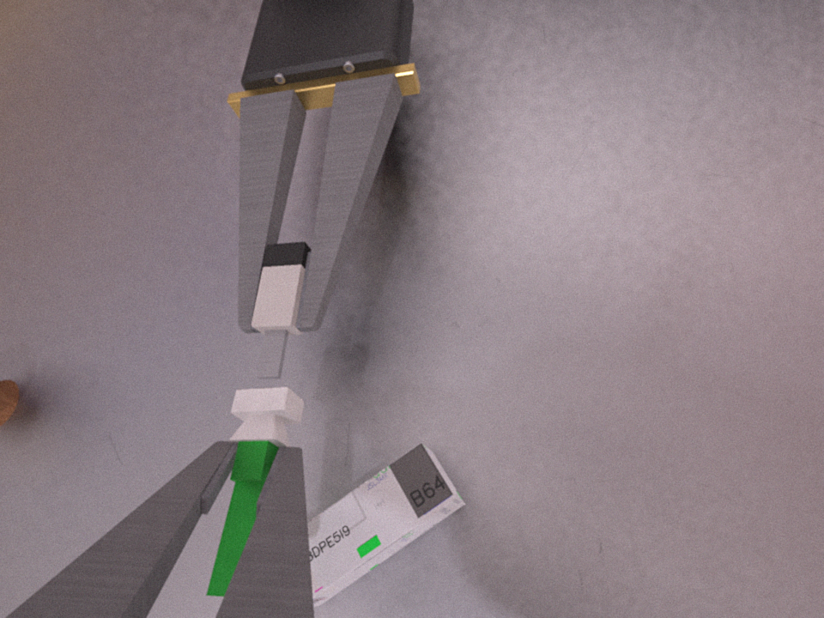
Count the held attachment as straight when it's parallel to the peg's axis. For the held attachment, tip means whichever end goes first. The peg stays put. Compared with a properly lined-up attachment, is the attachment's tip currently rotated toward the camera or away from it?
The tip is rotated 8.1° away from the camera.
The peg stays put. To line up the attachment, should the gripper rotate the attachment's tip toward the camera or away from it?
Rotate the tip 8.1° toward the camera.
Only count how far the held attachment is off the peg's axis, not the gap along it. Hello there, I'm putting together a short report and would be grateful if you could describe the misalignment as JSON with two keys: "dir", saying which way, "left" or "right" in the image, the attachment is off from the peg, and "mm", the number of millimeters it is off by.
{"dir": "right", "mm": 2.0}
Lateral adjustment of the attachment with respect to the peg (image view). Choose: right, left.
Left
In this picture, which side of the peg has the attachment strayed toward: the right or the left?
It has strayed toward the right.
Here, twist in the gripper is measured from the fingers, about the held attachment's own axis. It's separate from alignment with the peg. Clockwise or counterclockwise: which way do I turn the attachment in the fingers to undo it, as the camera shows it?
clockwise
